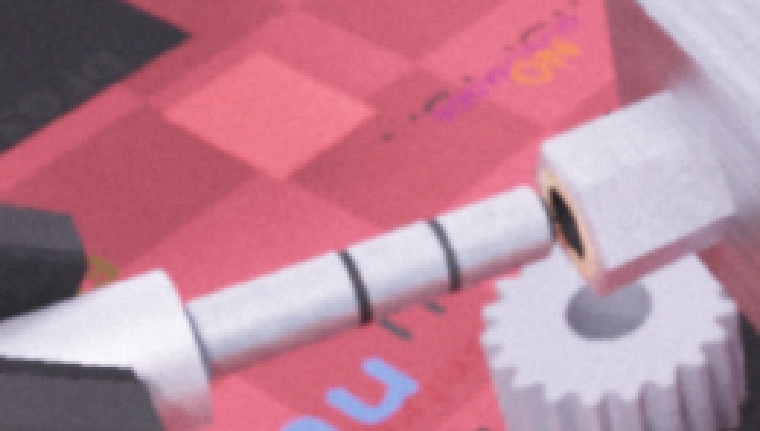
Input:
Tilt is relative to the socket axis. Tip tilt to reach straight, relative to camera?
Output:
5° toward the camera.
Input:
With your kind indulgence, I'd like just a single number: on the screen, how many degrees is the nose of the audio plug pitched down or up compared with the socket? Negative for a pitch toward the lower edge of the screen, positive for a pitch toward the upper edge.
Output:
-4°
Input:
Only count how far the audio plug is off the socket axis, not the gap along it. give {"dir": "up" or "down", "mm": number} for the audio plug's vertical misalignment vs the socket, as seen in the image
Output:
{"dir": "up", "mm": 1.0}
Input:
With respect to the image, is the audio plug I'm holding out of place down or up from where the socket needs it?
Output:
up
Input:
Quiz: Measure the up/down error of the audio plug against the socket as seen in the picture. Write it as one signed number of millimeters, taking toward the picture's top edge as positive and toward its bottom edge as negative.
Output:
+1.0 mm
